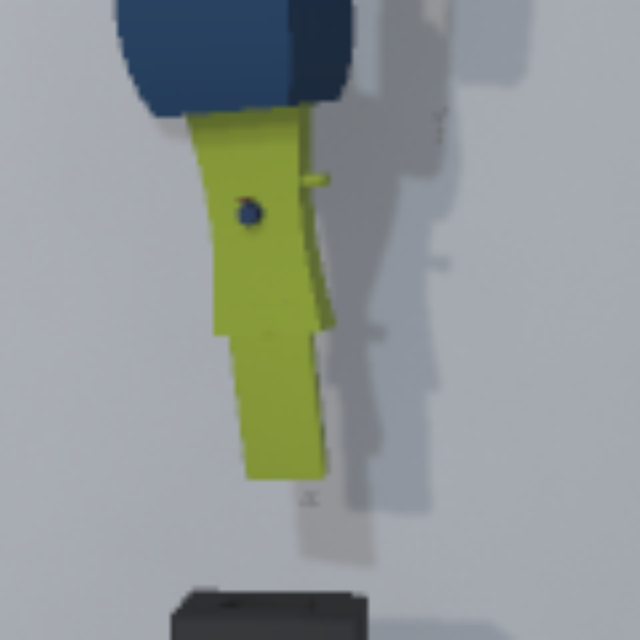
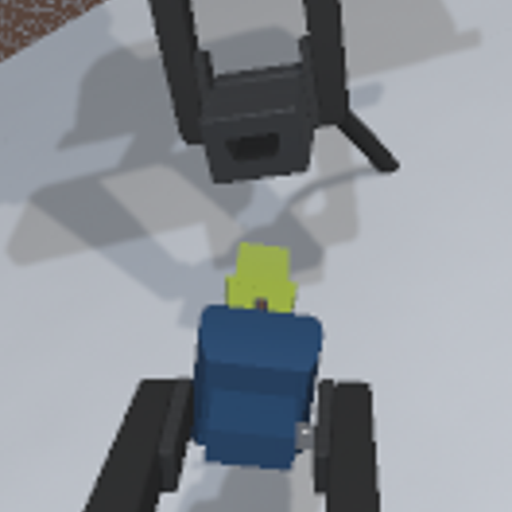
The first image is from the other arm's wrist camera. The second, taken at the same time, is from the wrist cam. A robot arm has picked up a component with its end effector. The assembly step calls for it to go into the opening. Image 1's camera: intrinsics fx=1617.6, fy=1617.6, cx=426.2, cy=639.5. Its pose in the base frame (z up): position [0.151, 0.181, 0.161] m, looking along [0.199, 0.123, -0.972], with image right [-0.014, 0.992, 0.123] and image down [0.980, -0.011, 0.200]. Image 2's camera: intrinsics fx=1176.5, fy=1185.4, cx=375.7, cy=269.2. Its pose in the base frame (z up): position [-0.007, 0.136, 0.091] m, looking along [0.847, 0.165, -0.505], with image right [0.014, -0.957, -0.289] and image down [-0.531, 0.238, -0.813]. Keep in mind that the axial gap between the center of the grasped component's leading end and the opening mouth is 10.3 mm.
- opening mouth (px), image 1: (271, 603)
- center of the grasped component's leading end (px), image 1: (291, 475)
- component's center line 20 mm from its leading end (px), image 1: (268, 276)
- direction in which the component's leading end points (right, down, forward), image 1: [0.09, 0.94, 0.33]
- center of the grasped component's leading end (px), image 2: (263, 254)
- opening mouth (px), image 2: (253, 148)
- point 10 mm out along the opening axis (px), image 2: (247, 173)
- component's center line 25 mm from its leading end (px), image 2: (259, 317)
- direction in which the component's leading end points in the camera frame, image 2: [-0.06, -0.40, 0.92]
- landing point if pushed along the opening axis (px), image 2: (269, 226)
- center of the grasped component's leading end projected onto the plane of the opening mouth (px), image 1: (291, 573)
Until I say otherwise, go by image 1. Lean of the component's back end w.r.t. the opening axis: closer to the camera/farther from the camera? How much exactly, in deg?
6° closer
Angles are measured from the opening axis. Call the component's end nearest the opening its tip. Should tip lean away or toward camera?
toward
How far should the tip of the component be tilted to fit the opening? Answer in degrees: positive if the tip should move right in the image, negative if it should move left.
-6°
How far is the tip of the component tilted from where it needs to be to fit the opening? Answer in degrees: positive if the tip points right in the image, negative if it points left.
+6°
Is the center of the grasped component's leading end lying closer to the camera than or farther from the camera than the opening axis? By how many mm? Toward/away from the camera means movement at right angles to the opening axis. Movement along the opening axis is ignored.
15 mm farther
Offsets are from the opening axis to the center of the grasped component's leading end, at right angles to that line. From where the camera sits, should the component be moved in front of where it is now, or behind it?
in front
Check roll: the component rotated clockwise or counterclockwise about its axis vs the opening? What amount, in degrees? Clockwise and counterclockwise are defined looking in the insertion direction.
18° clockwise
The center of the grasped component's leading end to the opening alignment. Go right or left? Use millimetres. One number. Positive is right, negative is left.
-2
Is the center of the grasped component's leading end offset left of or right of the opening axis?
right
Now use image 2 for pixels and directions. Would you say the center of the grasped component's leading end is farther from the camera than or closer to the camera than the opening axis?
farther
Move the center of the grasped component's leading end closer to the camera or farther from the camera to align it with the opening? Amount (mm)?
14 mm closer
